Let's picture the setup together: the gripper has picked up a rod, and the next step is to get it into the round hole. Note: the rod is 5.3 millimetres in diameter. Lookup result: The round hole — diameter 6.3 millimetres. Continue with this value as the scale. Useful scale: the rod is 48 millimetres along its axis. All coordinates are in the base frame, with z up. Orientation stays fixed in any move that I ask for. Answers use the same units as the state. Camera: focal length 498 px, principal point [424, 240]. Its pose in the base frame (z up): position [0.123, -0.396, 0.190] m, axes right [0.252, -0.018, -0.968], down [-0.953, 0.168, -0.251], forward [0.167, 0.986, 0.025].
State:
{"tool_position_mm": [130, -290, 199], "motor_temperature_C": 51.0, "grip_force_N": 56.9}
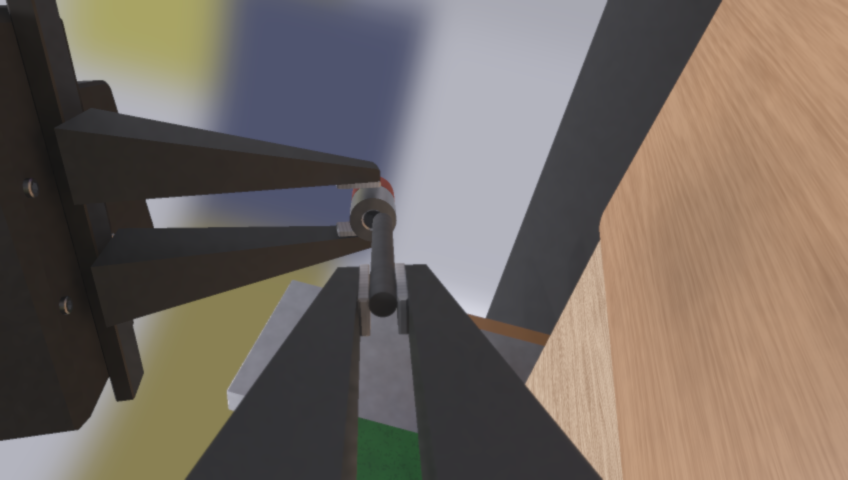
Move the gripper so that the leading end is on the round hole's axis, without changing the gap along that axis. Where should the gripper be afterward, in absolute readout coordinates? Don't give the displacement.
[123, -286, 200]
